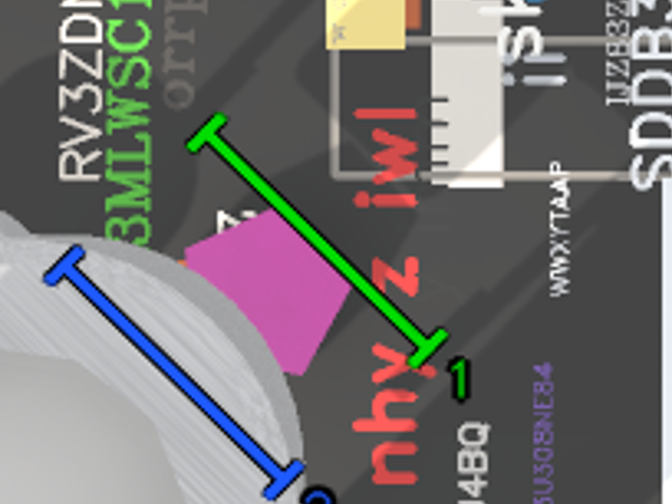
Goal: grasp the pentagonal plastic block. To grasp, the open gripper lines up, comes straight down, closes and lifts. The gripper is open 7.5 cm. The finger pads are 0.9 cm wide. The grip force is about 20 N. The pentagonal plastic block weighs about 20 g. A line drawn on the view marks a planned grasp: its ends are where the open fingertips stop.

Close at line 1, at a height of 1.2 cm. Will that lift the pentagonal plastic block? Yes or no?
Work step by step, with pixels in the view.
Open fingertips: (206, 132) and (427, 348)
Way in: clear.
The fingers overlap it by 0.8 cm from their tips.
Width at the pads: 2.7 cm
Once gripped, the pads press on it about 20° from head-on.
Weight: about 20 g
Center of mass: (266, 290), 1.6 cm horizontally from the middle of where it's gripped
The pads can hold that.
Answer: Yes
